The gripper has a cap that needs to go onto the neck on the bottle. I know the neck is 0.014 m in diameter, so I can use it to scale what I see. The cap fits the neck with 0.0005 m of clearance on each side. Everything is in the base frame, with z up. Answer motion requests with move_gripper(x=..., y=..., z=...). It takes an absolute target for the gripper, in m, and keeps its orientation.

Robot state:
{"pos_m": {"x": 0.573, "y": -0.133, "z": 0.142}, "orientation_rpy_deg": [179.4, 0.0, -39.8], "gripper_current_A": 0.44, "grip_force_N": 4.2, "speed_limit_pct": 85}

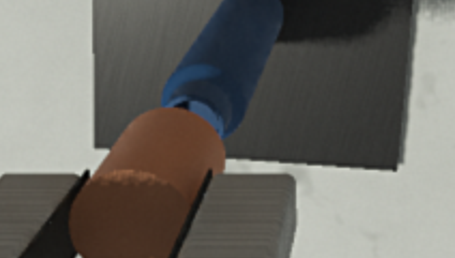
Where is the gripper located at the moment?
{"x": 0.573, "y": -0.133, "z": 0.142}
